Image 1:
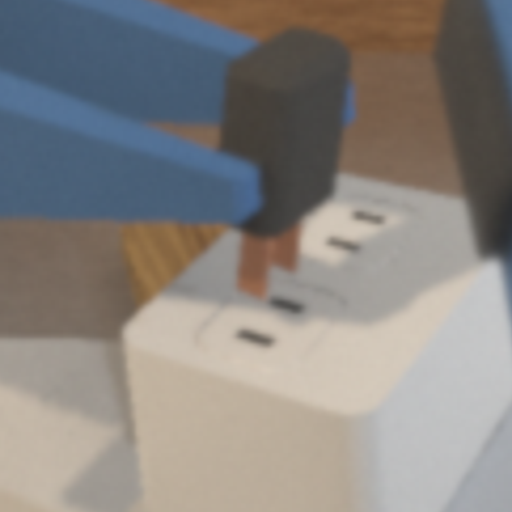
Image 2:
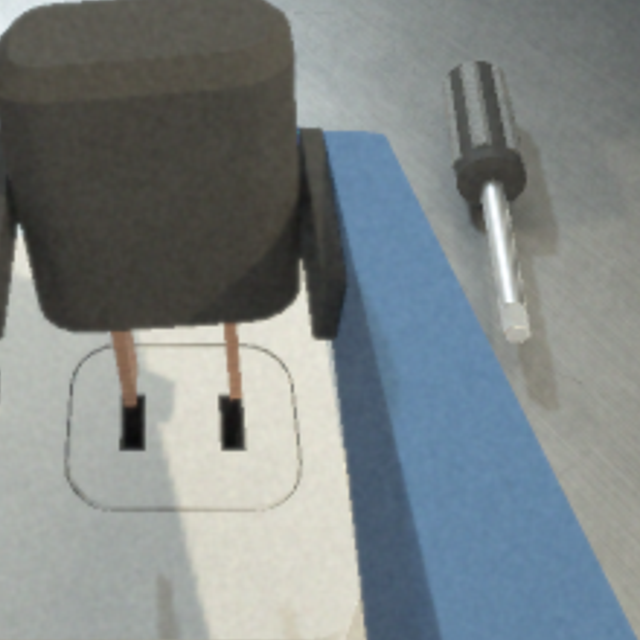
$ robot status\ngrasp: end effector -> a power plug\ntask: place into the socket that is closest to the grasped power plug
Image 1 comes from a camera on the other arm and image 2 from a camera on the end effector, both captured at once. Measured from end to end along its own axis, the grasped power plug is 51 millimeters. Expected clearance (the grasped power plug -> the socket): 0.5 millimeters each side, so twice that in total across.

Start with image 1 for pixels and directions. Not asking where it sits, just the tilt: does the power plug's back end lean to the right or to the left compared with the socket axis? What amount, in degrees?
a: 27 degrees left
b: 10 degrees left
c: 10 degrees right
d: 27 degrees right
c
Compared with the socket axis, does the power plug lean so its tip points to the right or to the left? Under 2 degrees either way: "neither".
left
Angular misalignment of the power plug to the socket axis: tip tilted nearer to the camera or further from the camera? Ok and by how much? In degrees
nearer, 1 degree
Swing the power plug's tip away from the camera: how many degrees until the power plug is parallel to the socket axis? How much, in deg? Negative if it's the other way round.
1
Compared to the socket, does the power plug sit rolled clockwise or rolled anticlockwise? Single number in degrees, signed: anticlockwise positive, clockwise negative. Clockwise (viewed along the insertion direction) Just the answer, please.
0
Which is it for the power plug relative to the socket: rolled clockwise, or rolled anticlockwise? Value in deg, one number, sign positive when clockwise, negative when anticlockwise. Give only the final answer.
0
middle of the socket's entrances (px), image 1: [271, 321]
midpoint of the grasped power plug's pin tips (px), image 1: [266, 280]
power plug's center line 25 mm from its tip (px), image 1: [278, 169]
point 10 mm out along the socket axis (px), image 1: [267, 278]
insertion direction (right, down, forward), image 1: [0.11, 0.94, 0.31]
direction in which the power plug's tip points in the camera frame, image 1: [-0.06, 0.95, 0.31]
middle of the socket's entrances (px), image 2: [182, 421]
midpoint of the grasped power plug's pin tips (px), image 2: [183, 383]
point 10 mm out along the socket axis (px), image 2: [183, 378]
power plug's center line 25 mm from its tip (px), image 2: [163, 229]
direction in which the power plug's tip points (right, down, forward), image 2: [0.10, 0.82, 0.56]
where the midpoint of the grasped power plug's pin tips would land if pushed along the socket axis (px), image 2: [181, 423]
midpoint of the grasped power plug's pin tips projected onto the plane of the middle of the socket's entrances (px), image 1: [270, 320]
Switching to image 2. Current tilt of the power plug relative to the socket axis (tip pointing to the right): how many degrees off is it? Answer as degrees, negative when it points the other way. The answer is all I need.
6
